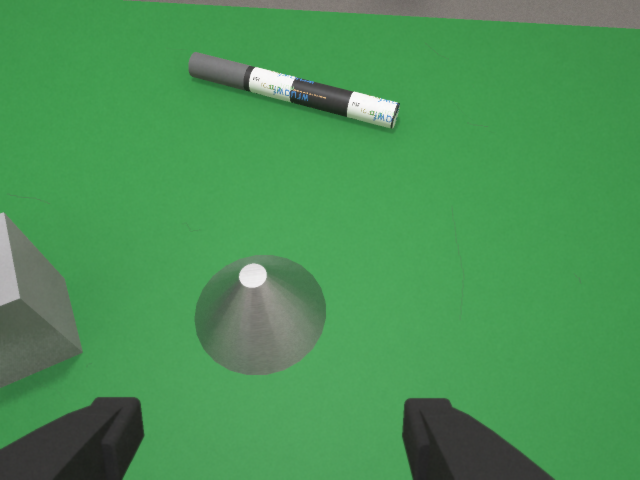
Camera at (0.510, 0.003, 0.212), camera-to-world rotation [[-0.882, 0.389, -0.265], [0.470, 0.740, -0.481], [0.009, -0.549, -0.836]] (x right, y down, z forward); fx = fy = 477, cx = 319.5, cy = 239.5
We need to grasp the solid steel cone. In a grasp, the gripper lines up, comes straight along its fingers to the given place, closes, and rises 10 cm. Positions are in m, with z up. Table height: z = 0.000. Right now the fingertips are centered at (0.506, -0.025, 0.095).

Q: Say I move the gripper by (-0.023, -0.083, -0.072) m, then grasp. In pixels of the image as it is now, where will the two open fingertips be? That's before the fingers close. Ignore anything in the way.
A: (187, 264) and (320, 265)

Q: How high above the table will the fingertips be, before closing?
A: 0.023 m

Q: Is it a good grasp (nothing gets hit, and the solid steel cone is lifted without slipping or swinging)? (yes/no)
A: no

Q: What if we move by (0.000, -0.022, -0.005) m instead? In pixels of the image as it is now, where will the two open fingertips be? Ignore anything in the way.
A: (125, 347) and (354, 348)

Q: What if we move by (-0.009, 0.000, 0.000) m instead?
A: (178, 400) and (432, 401)

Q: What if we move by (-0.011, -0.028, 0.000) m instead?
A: (150, 301) and (377, 302)
